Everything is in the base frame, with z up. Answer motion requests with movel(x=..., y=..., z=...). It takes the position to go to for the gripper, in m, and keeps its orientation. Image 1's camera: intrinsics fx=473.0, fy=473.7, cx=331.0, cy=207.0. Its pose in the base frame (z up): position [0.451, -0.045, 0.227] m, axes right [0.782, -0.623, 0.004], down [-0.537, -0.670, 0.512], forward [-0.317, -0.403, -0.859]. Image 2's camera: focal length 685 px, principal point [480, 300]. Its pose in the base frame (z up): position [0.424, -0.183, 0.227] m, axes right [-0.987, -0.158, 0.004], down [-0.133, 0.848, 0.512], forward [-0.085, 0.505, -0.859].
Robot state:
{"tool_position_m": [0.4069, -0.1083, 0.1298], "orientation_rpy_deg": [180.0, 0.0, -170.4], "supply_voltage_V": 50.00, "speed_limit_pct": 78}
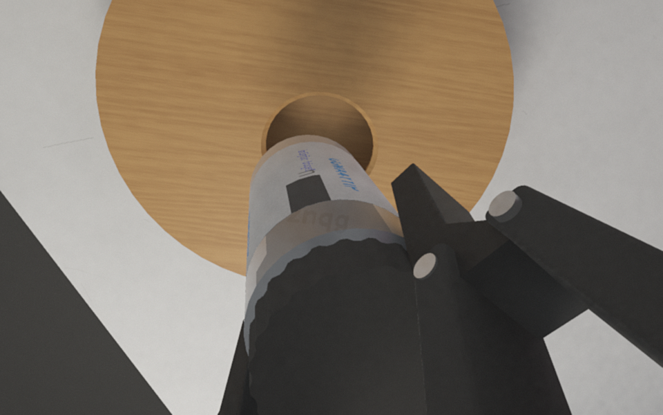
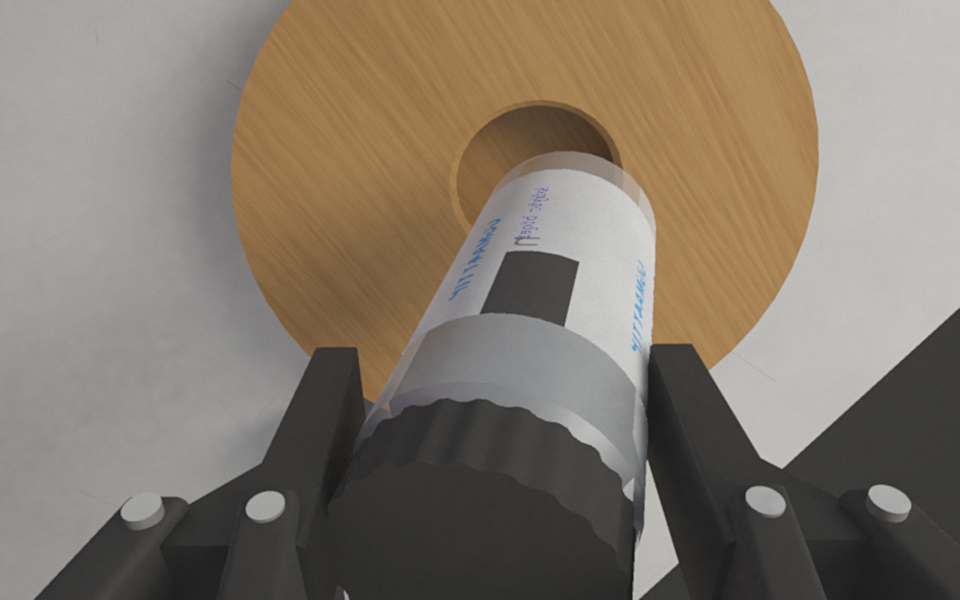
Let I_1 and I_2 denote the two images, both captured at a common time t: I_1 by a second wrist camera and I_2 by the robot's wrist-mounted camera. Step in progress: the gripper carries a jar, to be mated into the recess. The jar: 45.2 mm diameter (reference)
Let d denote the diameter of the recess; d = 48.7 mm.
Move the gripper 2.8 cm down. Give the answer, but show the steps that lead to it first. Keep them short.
Now at [0.4069, -0.1083, 0.1298]
Move by [0.0000, 0.0000, -0.0280]
x: 0.4069 + 0.0000 = 0.4069
y: -0.1083 + 0.0000 = -0.1083
z: 0.1298 - 0.0280 = 0.1018
Answer: movel(x=0.4069, y=-0.1083, z=0.1018)
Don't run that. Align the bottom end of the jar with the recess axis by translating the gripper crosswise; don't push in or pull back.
movel(x=0.4132, y=-0.1078, z=0.1298)
